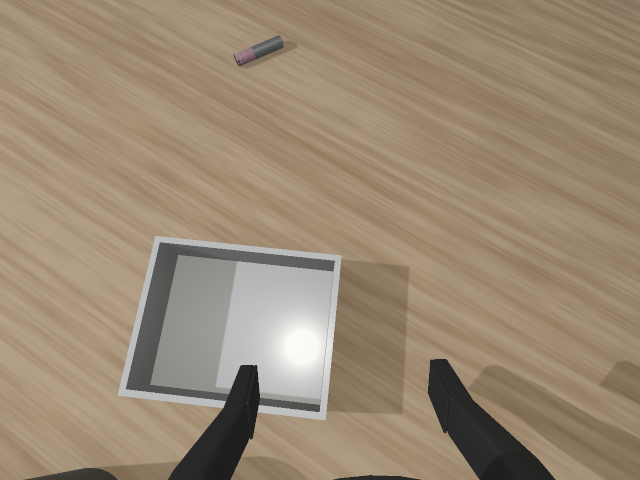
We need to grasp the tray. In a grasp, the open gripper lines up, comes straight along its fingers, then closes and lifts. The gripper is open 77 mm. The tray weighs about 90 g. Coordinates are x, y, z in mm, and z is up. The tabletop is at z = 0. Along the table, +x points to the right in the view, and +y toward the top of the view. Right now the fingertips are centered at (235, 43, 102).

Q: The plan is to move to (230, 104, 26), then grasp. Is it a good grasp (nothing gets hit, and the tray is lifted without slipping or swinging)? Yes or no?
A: Yes

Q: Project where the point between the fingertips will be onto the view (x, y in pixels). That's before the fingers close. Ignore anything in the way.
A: (327, 278)

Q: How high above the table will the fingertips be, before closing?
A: 26 mm

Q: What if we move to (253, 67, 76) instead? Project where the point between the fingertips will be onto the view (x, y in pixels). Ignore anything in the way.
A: (373, 328)

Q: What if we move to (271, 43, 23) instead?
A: (391, 371)
